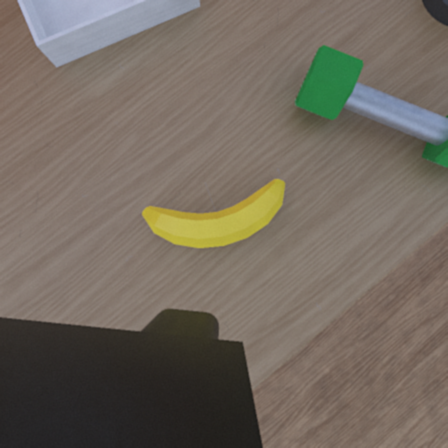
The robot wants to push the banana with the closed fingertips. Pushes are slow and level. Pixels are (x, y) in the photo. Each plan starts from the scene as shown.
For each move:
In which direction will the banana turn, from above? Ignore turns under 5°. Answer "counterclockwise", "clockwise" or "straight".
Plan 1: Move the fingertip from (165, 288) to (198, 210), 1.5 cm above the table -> clockwise
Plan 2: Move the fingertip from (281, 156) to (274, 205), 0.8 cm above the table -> clockwise
